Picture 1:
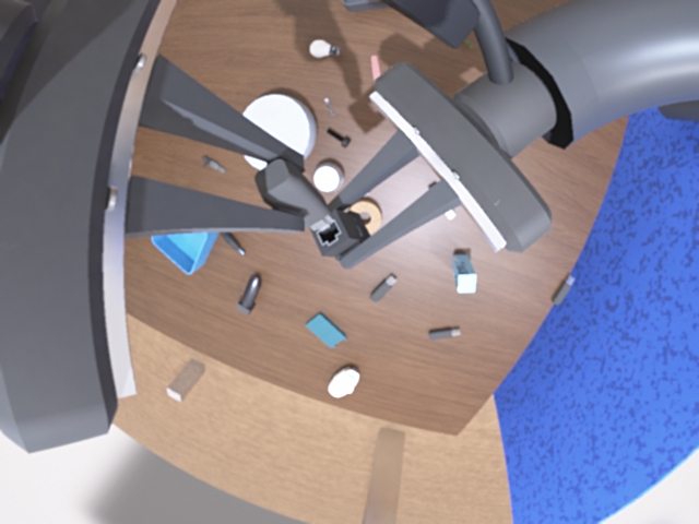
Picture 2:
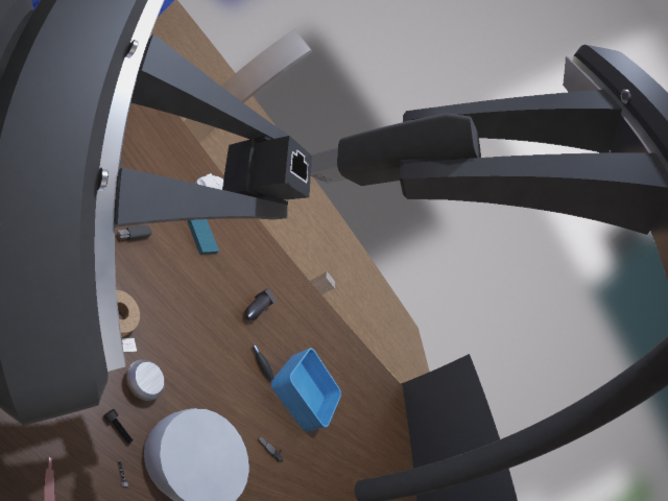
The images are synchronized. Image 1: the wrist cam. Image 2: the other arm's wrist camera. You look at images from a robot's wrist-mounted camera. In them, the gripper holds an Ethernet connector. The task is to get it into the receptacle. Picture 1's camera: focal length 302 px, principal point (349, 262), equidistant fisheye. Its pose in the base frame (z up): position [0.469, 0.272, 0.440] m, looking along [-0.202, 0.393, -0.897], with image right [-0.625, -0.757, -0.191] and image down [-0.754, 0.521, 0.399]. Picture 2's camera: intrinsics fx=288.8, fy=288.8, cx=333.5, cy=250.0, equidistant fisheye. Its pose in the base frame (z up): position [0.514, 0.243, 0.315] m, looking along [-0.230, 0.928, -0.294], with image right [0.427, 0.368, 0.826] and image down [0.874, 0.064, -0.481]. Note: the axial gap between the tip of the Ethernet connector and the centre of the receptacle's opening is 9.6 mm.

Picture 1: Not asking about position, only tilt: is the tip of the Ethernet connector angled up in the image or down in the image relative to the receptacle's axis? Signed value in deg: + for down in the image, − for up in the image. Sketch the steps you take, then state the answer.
Tip at (321, 220)
50 mm back along its center line: (278, 182)
If it were straight, that would be at (252, 204)
The difference has a component of 26.5 px up in the image
At about 2.6 px/mm, that's 26.5 / 2.6 = 10.2 mm
Its rear end leans asin(10.2 / 50) = 12° that way, so its tip points down in the image
Answer: 12
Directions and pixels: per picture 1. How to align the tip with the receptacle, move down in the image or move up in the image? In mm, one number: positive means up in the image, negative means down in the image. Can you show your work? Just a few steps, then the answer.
Tip at (321, 220), receptacle at (328, 232)
Gap along the axis ≈ 9.6 mm
Pushed straight in, it lands at (331, 222)
Its miss has a component of 10.3 px up in the image
Scale that way ≈ 1.82 px/mm
Offset = 10.3 / 1.82 = 5.7 mm
Answer: -5.7
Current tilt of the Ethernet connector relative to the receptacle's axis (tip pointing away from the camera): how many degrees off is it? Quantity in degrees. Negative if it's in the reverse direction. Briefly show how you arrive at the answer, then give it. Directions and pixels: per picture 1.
Tip at (321, 220)
50 mm back along its center line: (278, 182)
If it were straight, that would be at (252, 204)
The difference has a component of 17.0 px closer to the camera
At about 1.81 px/mm, that's 17.0 / 1.81 = 9.4 mm
Its rear end leans asin(9.4 / 50) = 11° that way, so its tip points farther from the camera
Answer: 11
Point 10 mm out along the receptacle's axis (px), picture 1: (318, 230)
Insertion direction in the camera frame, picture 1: [0.47, 0.01, 0.88]
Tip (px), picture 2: (317, 170)
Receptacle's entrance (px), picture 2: (299, 167)
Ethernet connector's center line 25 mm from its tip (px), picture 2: (378, 157)
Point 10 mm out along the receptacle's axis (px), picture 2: (323, 164)
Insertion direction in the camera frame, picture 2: [-0.93, 0.00, 0.37]
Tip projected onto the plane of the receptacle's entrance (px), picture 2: (293, 173)
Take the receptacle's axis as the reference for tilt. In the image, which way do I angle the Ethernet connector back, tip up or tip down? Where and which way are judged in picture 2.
Tip up
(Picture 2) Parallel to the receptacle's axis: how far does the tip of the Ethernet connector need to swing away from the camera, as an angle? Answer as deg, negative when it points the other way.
-15
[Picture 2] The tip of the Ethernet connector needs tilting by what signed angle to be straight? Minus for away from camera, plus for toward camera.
+15°
